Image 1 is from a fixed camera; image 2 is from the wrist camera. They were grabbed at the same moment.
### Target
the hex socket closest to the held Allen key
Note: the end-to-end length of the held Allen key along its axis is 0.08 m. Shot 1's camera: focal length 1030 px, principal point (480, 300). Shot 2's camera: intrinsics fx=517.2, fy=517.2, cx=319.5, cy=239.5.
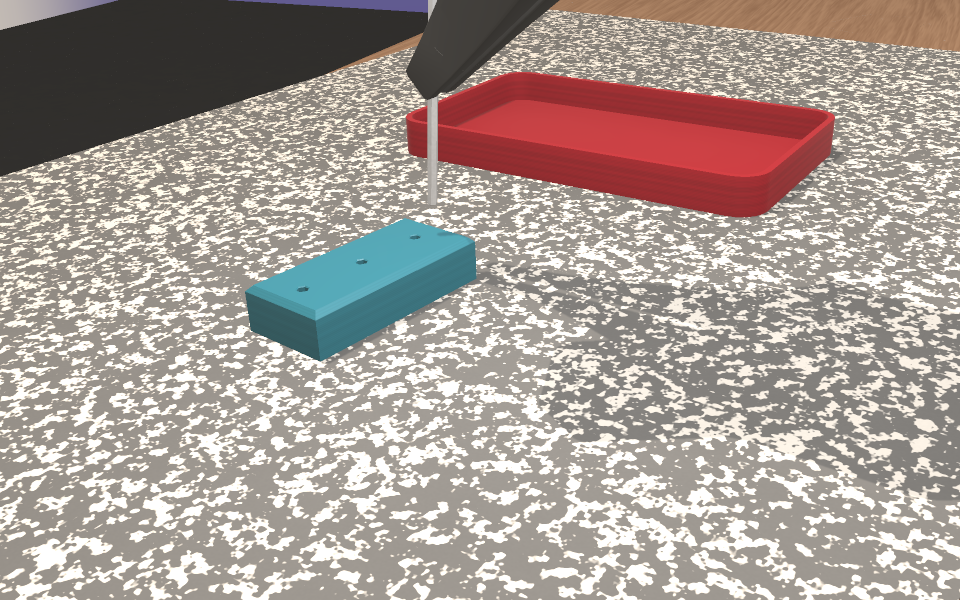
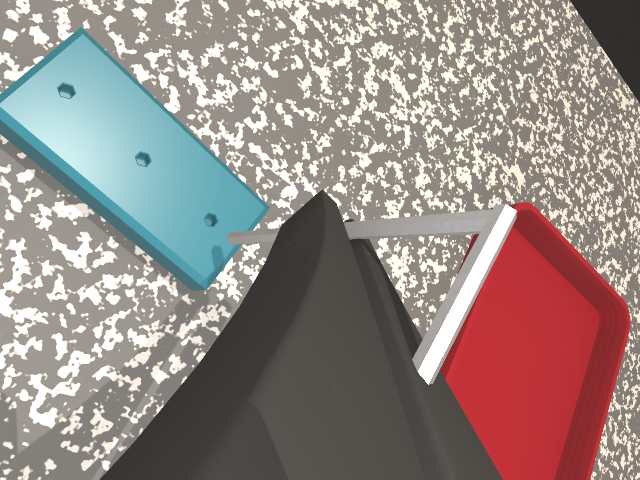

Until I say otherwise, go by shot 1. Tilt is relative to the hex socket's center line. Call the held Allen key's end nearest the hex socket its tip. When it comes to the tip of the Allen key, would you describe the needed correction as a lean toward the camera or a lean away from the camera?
Away

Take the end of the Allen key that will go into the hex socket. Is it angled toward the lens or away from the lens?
Toward the lens

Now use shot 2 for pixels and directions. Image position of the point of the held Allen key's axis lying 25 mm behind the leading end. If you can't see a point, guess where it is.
(283, 235)

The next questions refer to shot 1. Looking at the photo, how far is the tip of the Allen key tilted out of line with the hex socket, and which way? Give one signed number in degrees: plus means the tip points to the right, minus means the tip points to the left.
-4°

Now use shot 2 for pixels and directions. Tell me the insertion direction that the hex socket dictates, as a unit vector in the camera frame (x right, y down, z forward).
[-0.52, 0.09, 0.85]

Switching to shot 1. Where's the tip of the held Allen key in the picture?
(432, 204)

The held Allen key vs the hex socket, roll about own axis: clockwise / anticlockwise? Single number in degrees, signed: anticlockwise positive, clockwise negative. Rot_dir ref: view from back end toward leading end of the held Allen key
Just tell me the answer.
0

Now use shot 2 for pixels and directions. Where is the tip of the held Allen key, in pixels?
(231, 238)

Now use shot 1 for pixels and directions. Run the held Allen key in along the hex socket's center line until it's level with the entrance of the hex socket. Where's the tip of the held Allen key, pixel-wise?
(434, 234)

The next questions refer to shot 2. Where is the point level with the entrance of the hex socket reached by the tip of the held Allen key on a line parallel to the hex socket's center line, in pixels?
(217, 241)

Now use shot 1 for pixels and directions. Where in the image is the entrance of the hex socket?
(414, 236)

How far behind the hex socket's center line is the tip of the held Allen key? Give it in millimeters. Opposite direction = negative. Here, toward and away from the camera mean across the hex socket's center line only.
1.3

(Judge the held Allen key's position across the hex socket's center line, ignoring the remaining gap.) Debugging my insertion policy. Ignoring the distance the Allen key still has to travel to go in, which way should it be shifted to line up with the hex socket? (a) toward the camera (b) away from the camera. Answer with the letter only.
a

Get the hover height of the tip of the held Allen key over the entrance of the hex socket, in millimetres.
10.0

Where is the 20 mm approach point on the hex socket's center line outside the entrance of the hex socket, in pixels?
(410, 175)

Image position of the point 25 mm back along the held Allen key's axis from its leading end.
(432, 124)

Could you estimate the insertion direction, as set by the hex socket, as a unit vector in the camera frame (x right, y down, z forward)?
[0.04, 0.89, 0.45]

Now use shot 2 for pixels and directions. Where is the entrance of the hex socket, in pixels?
(211, 219)
